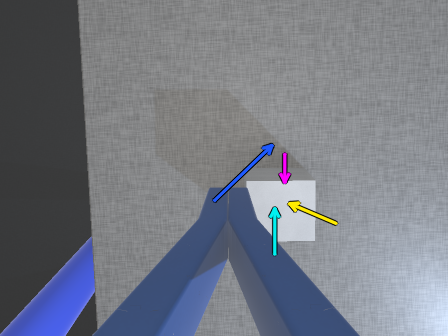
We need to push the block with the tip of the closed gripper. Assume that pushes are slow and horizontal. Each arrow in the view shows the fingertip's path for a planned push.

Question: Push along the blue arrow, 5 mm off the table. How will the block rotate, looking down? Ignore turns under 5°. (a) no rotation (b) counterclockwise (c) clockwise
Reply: c
